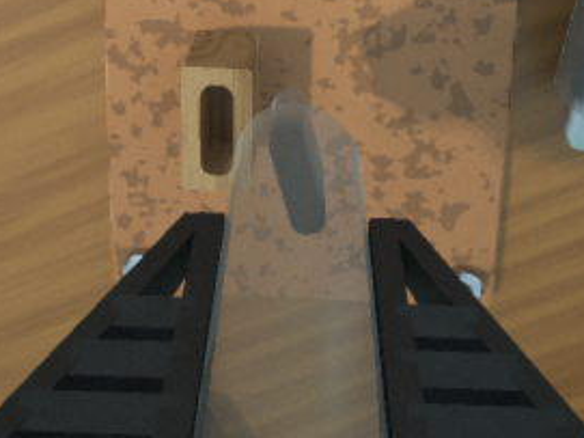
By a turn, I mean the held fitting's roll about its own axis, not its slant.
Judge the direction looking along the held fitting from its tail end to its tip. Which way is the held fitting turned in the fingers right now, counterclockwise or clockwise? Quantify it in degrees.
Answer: Counterclockwise, 15 degrees
